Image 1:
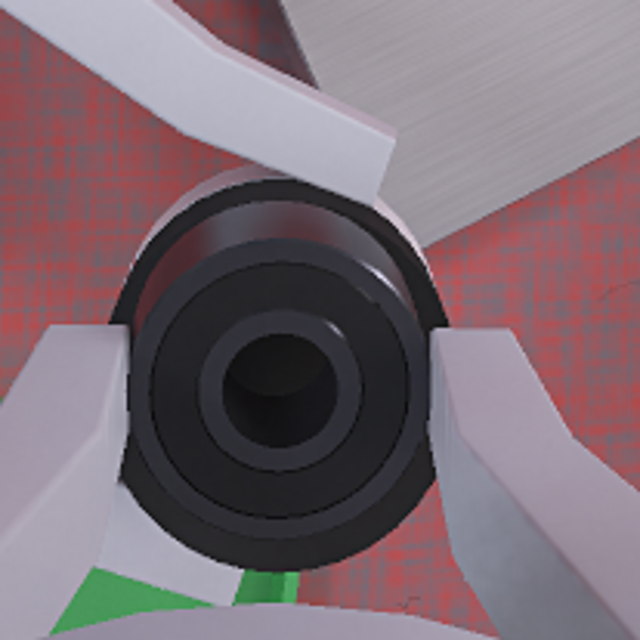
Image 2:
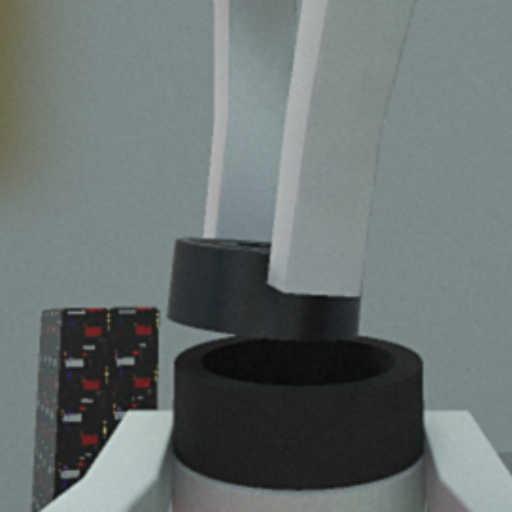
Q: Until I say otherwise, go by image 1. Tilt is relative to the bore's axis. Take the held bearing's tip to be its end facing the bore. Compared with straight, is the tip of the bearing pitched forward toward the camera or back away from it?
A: The tip is pitched forward toward the camera.
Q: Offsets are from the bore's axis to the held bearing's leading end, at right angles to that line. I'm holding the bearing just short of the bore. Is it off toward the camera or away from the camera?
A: It's off toward the camera.
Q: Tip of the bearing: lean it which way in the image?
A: Right
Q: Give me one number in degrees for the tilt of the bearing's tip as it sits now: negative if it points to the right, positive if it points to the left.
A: +3°
